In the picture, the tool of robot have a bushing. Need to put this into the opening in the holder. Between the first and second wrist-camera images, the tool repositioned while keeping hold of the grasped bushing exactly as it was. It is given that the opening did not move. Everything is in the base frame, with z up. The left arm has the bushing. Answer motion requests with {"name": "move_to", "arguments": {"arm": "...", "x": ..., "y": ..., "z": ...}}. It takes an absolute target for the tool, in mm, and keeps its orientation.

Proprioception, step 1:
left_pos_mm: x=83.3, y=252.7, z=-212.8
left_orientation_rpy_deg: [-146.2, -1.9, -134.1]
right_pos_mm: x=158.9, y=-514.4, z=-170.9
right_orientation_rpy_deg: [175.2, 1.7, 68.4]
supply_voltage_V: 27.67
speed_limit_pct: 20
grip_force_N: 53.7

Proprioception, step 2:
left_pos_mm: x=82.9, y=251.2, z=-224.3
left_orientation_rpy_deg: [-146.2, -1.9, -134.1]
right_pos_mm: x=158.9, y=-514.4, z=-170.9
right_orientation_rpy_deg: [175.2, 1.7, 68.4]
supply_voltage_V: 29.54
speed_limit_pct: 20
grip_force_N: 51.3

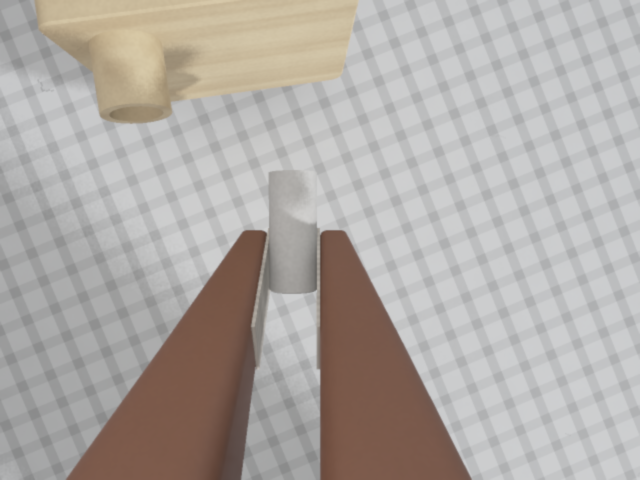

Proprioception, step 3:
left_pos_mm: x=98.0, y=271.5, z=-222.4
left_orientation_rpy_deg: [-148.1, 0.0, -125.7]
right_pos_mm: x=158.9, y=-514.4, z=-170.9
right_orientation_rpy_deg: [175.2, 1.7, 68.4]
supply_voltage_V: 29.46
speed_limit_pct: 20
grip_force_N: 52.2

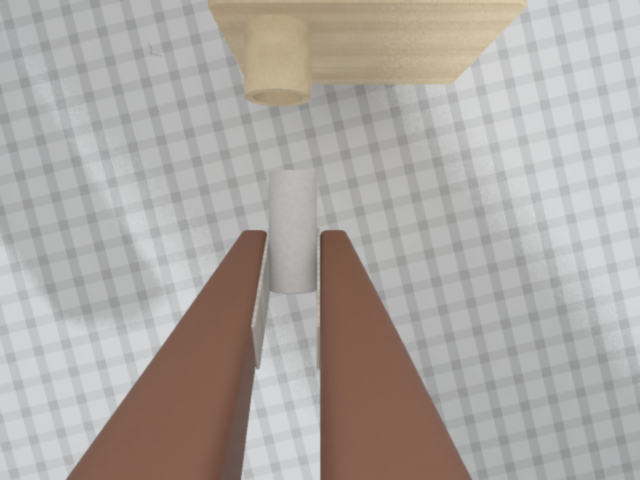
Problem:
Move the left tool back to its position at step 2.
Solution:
{"name": "move_to", "arguments": {"arm": "left", "x": 82.9, "y": 251.2, "z": -224.3}}
